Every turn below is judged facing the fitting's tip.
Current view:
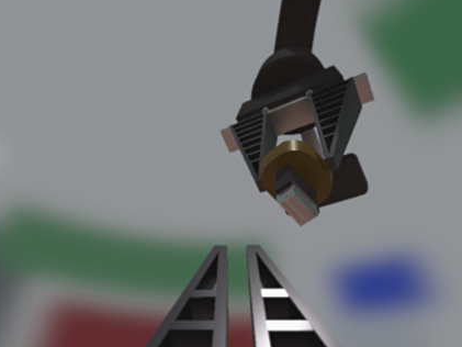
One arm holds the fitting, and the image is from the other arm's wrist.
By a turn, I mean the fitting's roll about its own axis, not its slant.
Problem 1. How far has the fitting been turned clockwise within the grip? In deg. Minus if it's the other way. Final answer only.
-20
